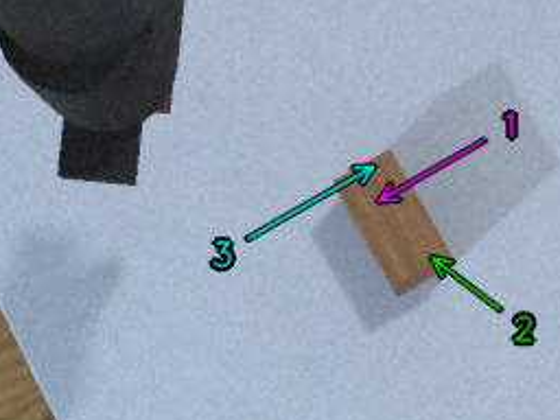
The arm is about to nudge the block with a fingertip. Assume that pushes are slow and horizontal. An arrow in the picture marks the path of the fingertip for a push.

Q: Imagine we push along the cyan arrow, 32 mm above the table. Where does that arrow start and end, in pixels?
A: From (247, 238) to (373, 166)

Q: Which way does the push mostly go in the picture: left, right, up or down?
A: right

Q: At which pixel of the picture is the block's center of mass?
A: (393, 225)

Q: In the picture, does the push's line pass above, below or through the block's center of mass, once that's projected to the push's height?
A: Above it

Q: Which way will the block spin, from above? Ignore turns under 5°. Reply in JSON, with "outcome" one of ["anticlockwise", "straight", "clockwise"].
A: {"outcome": "clockwise"}
